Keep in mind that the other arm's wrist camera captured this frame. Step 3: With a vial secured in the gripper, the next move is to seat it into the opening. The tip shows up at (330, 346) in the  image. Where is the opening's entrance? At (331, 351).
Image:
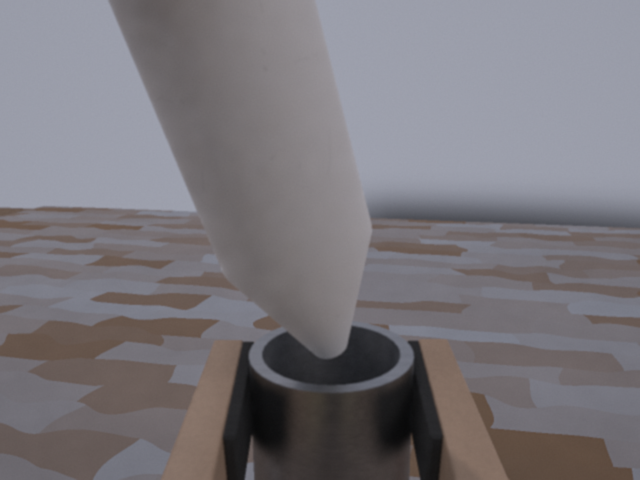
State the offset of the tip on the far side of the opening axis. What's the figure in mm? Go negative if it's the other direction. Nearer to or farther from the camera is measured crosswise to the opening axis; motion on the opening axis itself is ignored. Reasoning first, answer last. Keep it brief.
Tip at (330, 346), opening at (331, 351)
Gap along the axis ≈ 2.3 mm
Pushed straight in, it lands at (330, 357)
Its miss has a component of 6.1 px to the near side
Scale that way ≈ 2.33 px/mm
Offset = 6.1 / 2.33 = 2.6 mm
Answer: -2.6
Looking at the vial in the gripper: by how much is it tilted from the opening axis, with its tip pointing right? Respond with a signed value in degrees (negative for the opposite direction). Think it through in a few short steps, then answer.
Tip at (330, 346)
50 mm back along its center line: (245, 92)
If it were straight, that would be at (329, 69)
The difference has a component of 77.9 px left
At about 6.42 px/mm, that's 77.9 / 6.42 = 12.1 mm
Its back end leans asin(12.1 / 50) = 14° that way, so its tip points right
Answer: +14
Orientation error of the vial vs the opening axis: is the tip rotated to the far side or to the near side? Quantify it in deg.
16° to the far side
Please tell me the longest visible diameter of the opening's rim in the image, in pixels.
138
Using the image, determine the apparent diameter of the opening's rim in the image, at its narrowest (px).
61
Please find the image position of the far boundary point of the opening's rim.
(330, 324)
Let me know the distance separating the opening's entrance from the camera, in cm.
11.6 cm
